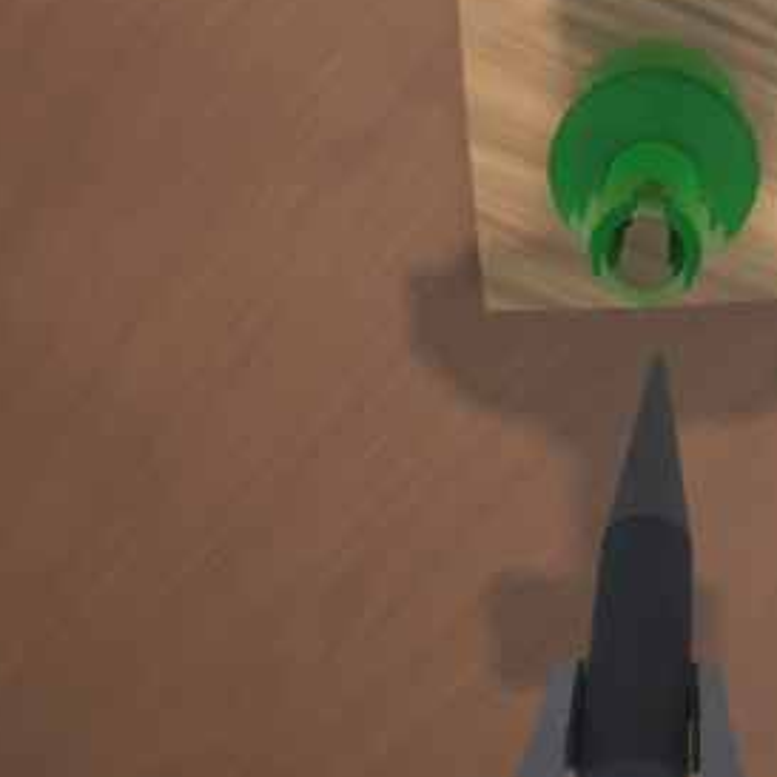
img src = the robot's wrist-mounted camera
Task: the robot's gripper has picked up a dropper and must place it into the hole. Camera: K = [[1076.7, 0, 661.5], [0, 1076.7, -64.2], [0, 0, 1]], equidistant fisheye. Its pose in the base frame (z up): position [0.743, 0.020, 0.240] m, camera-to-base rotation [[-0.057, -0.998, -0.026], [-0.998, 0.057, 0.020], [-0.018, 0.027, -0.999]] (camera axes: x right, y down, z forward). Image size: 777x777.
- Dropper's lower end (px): (659,360)
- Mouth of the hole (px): (645,254)
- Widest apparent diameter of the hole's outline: 81 px
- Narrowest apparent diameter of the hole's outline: 75 px
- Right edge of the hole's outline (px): (685,257)
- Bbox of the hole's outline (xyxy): [605, 216, 685, 291]
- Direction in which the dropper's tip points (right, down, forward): [0.03, -0.23, 0.97]
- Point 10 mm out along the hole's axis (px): (643,274)
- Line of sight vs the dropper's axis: 36°
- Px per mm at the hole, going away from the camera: 5.8
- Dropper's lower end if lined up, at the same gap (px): (644,257)
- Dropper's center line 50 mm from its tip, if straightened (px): (650,520)
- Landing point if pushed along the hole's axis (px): (659,357)
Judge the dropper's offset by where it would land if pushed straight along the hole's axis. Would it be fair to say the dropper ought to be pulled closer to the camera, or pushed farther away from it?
pulled
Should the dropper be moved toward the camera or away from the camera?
toward the camera
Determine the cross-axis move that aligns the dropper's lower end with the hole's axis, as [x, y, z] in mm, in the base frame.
[18.6, 1.2, 0.0]
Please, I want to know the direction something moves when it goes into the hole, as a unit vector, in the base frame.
[0.00, 0.00, -1.00]
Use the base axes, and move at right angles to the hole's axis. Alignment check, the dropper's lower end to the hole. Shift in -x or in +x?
+x
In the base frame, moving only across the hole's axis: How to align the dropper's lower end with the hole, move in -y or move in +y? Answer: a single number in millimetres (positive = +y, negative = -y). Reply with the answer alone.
1.2
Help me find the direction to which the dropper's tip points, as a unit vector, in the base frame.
[0.20, -0.03, -0.98]
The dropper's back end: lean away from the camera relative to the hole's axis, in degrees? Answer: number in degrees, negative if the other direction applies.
12
